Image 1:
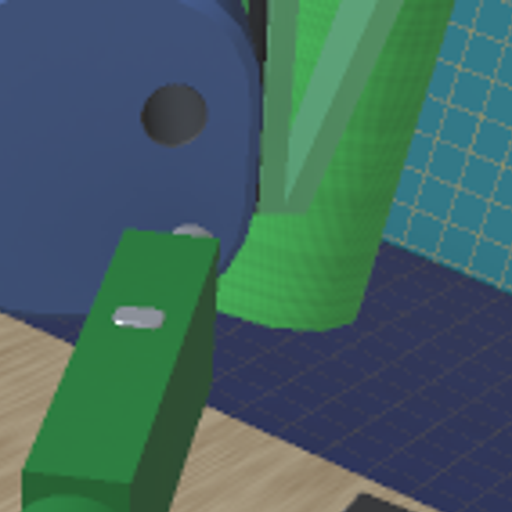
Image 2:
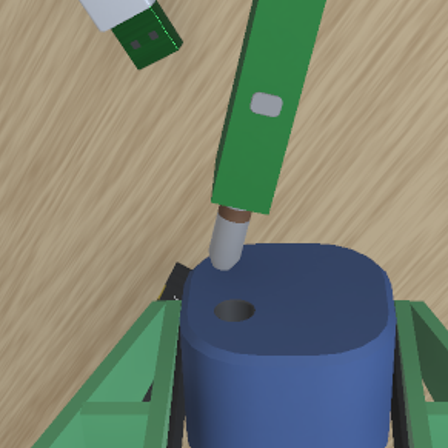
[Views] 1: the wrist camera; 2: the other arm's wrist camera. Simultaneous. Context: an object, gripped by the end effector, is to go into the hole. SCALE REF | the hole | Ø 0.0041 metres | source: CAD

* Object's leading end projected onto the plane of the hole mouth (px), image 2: [221, 267]
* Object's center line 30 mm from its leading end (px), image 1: [112, 458]
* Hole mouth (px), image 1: [174, 115]
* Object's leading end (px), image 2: [221, 265]
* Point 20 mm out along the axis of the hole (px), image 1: [197, 247]
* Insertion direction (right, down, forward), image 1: [-0.01, -0.62, 0.79]
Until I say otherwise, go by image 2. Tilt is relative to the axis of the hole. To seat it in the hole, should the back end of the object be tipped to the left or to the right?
left
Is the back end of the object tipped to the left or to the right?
right
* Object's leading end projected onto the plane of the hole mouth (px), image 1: [194, 237]
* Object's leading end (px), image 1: [195, 240]
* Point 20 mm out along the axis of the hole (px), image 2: [229, 139]
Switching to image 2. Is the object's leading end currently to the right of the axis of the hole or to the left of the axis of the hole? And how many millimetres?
Left, 1.3 mm
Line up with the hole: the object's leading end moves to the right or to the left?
Right
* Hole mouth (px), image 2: [234, 310]
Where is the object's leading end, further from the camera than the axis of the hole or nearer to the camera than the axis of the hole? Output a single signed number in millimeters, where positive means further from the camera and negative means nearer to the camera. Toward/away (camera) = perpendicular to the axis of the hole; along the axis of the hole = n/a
8.9
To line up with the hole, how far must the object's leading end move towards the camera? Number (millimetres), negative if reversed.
8.9
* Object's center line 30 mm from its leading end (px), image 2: [284, 12]
